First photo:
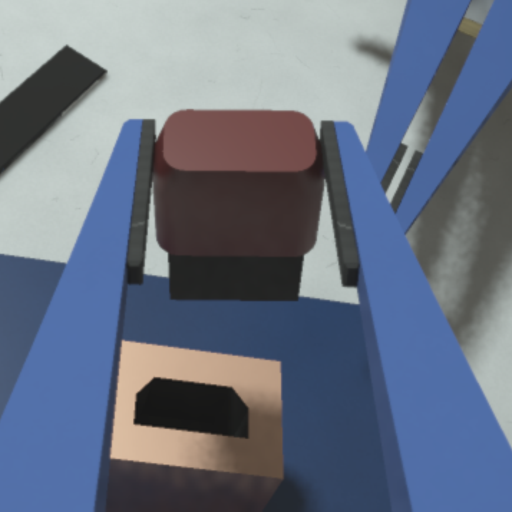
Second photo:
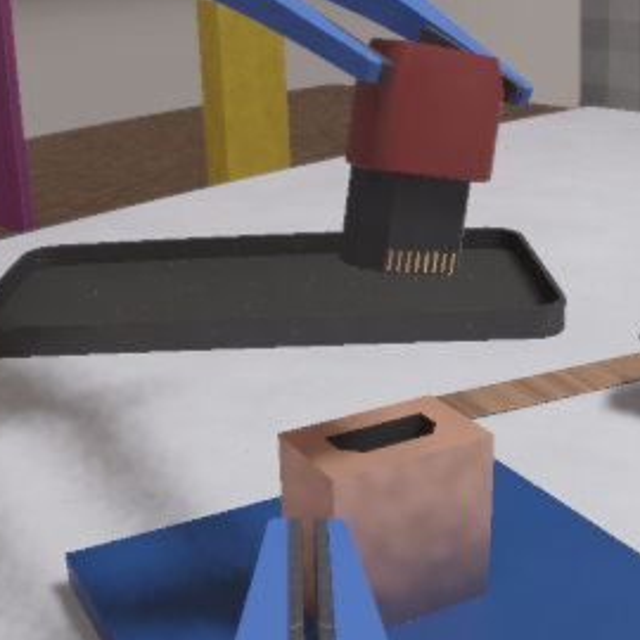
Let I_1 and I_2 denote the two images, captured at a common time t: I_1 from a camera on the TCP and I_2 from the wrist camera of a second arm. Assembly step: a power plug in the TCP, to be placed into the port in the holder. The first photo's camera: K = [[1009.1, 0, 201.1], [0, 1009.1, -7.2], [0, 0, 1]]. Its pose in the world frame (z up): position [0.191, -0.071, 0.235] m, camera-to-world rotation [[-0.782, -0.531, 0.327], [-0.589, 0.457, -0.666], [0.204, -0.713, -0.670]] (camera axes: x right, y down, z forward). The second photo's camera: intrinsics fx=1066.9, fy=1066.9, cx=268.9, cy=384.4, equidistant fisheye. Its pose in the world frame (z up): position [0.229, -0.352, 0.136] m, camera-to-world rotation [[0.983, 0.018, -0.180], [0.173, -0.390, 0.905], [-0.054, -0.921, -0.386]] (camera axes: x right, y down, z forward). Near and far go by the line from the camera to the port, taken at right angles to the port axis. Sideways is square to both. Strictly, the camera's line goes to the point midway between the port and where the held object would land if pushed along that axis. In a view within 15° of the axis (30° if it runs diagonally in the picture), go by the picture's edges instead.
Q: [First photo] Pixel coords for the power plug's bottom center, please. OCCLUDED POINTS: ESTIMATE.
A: (233,276)

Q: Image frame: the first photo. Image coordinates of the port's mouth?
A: (192,406)

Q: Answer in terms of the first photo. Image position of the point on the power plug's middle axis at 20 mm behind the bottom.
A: (236,212)

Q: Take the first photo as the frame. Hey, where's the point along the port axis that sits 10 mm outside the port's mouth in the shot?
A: (203,382)

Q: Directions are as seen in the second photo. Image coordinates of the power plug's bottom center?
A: (404,268)

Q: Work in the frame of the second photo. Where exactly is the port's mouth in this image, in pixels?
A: (385,434)

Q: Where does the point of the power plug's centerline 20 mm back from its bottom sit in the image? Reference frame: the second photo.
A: (420,157)

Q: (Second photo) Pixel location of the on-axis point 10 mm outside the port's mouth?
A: (385,386)

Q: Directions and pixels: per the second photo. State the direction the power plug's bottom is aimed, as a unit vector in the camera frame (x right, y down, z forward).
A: [-0.12, 0.95, 0.28]

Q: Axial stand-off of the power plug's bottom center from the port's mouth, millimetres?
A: 35 mm

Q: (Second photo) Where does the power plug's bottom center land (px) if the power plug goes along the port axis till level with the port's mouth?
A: (406,448)

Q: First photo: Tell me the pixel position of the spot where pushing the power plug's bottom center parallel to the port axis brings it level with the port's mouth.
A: (193,369)

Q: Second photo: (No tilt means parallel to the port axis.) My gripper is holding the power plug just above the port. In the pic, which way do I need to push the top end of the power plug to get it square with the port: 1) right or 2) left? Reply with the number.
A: 2

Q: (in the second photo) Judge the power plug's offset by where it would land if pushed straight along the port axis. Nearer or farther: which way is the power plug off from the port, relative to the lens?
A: Nearer

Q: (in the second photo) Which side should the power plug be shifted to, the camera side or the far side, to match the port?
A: The far side, 6 mm.

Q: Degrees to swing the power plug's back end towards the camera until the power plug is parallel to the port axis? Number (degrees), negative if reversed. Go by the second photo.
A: 8

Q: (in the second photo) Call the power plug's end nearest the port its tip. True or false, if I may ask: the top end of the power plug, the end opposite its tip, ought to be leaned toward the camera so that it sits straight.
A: True

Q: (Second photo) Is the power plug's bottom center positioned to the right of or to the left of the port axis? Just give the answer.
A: right
